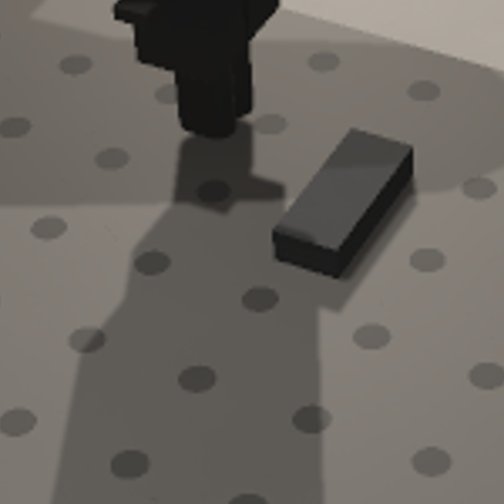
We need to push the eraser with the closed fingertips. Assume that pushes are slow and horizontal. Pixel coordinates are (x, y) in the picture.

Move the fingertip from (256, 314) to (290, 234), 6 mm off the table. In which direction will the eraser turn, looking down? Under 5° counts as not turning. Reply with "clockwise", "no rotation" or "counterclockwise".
clockwise
